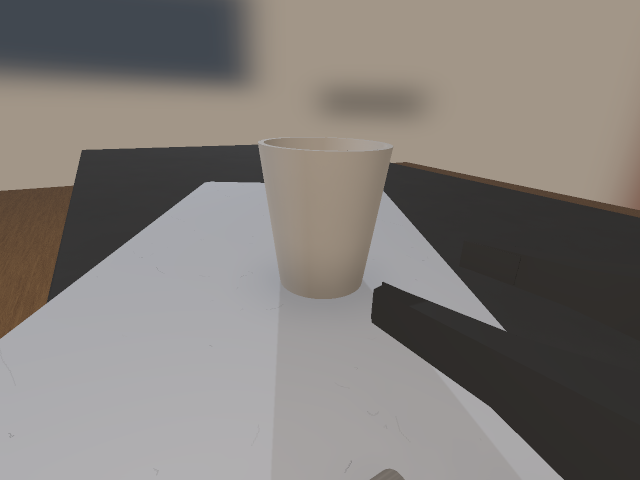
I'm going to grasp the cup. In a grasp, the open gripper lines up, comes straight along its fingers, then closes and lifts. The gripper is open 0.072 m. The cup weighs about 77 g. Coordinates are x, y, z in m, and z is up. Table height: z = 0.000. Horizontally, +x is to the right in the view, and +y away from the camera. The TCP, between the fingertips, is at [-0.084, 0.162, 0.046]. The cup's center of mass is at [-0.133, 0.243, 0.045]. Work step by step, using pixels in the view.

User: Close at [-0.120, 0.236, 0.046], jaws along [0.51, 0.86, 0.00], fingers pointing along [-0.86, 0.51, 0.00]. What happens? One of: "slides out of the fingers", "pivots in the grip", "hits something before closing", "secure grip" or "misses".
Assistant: Open fingertips: [313, 237] and [363, 210]
Their height above the table: 0.046 m
Way in: clear.
The fingers overlap it by 0.023 m from their tips.
Width at the pads: 0.066 m
Once gripped, the pads press on it about 20° from head-on.
Weight: about 77 g
Center of mass: [323, 219]
The pads can hold that.
Answer: secure grip
